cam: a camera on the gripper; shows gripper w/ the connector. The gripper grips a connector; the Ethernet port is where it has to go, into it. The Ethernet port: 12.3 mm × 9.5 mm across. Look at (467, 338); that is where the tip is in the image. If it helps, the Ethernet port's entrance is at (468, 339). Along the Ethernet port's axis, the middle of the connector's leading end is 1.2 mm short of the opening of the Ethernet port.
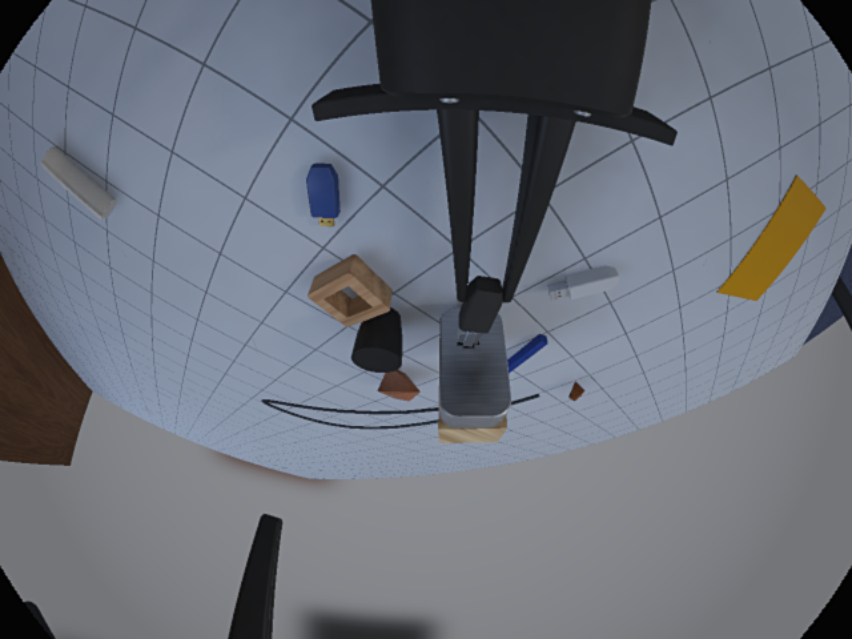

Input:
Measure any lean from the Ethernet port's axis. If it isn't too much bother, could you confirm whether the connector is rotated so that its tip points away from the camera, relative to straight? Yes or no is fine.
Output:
No
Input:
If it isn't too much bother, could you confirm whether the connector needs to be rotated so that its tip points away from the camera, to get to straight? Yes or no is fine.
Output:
Yes
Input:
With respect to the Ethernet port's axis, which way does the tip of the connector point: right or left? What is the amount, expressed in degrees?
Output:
10° left
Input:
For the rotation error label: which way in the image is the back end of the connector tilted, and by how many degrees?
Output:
Right, 10°
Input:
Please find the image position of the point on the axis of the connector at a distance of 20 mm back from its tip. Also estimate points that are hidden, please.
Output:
(475, 317)
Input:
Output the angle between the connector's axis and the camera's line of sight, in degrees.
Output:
37
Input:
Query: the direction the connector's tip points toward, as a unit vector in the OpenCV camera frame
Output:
[-0.13, 0.61, 0.78]
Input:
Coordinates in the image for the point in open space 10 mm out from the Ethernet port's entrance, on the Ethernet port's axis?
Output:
(469, 329)
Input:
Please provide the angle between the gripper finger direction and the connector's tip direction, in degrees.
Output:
10
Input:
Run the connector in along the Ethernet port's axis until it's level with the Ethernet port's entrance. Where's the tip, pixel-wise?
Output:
(467, 339)
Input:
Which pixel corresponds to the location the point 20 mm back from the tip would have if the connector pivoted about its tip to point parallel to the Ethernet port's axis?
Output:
(469, 317)
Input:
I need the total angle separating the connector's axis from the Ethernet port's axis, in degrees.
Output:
10
